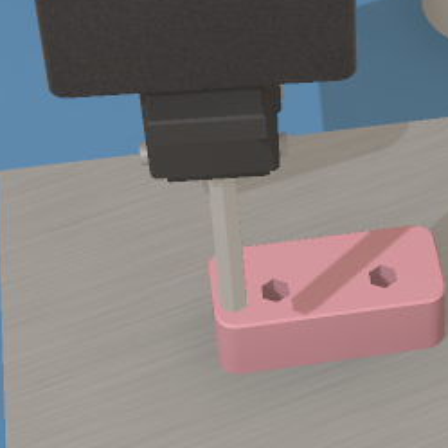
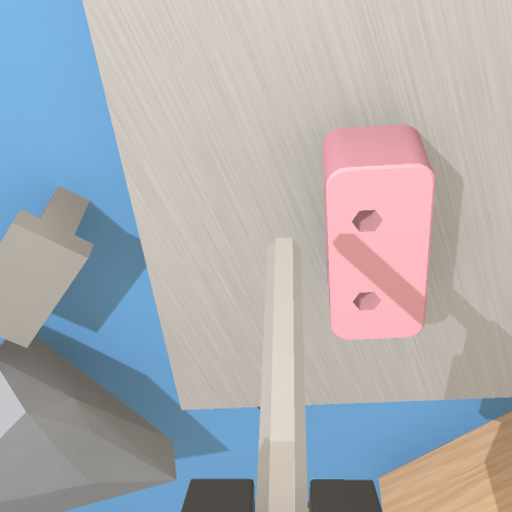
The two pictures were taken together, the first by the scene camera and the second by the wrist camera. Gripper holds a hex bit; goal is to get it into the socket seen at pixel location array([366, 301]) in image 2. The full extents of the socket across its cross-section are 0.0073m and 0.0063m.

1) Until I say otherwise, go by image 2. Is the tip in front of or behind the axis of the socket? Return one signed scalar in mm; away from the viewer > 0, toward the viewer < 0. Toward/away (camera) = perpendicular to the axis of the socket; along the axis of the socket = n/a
-37.2
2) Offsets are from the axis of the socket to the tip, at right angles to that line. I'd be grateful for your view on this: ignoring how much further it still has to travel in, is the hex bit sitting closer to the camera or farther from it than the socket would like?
closer
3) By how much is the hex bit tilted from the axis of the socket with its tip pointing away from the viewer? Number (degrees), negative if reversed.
1
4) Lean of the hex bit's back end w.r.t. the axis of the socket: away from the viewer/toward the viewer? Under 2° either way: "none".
none
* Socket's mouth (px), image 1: [382, 276]
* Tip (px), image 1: [234, 302]
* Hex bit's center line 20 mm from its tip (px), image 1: [228, 244]
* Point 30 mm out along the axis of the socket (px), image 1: [382, 193]
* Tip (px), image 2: [284, 248]
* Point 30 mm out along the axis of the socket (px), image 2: [382, 403]
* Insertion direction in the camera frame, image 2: [0.00, -0.53, 0.85]
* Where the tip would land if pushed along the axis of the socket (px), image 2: [284, 187]
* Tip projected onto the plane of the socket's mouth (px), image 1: [238, 359]
